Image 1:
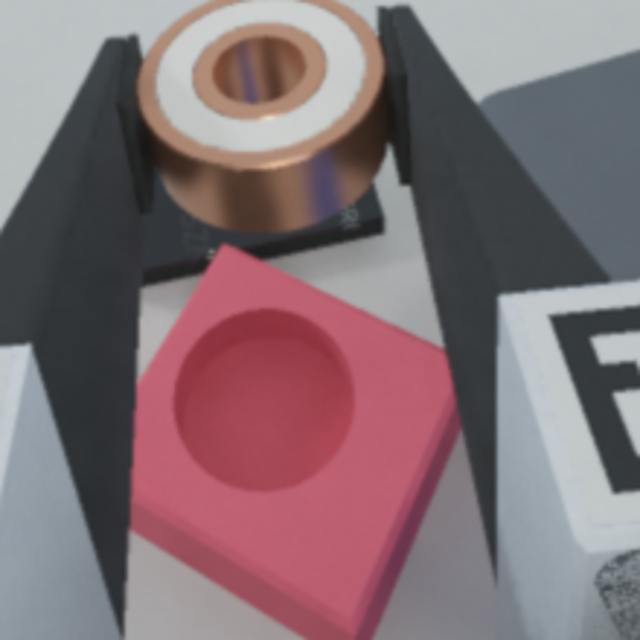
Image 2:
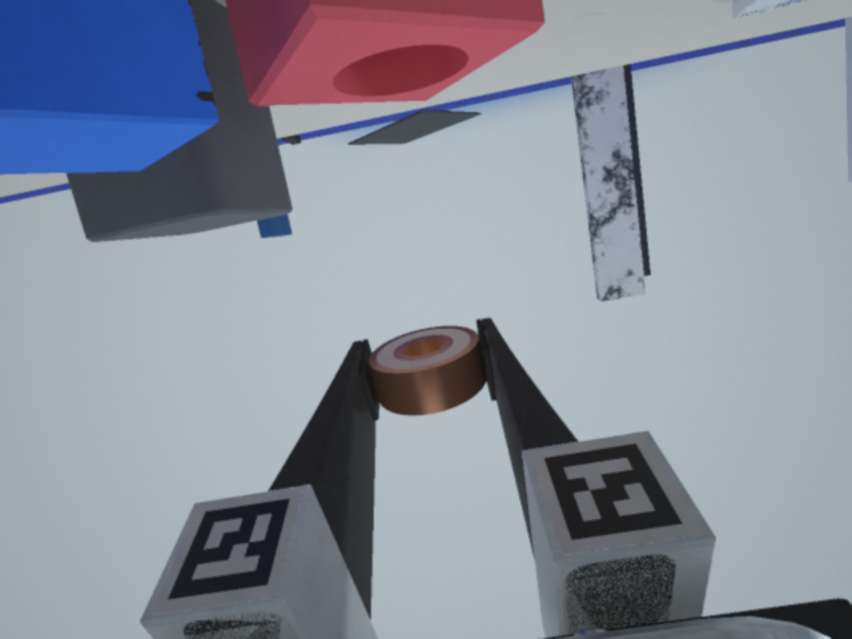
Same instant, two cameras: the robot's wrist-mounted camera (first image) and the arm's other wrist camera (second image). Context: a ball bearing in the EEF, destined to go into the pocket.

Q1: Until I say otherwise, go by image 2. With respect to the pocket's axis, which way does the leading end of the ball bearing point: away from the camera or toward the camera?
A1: toward

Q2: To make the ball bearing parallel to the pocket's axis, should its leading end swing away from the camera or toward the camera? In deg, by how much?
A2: away, 7°

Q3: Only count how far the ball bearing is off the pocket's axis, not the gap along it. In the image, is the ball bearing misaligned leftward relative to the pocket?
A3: Yes

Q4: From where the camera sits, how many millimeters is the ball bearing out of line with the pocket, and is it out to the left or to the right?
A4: 6.4 mm, to the left

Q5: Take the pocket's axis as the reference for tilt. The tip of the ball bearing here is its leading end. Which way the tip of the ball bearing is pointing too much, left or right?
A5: It points too much to the left.

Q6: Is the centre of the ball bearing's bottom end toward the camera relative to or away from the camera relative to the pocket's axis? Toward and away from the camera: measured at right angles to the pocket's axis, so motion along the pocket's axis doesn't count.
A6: away

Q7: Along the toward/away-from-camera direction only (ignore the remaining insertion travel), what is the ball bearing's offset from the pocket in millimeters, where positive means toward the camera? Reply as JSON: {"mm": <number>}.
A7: {"mm": -8.2}

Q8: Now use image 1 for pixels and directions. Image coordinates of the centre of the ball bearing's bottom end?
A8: [271, 134]

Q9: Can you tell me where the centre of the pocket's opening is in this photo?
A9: [263, 395]

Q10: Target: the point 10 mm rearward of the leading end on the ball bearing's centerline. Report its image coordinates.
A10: [260, 78]

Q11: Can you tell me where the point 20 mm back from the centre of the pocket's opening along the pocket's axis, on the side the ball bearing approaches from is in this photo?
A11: [252, 344]

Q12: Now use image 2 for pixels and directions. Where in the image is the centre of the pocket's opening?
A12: [400, 73]

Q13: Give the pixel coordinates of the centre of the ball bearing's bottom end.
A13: [423, 347]

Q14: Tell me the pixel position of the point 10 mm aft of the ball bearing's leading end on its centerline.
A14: [431, 381]

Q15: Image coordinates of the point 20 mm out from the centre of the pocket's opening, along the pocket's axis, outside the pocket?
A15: [417, 169]

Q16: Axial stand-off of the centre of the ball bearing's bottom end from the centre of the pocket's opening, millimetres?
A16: 62.2 mm

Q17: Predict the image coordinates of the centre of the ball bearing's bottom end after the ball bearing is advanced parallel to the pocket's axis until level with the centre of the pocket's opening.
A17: [374, 90]

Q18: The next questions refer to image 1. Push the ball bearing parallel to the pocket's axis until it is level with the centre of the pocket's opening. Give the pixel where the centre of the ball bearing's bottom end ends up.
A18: [300, 344]

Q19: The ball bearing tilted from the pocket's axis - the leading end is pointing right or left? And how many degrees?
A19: right, 1°
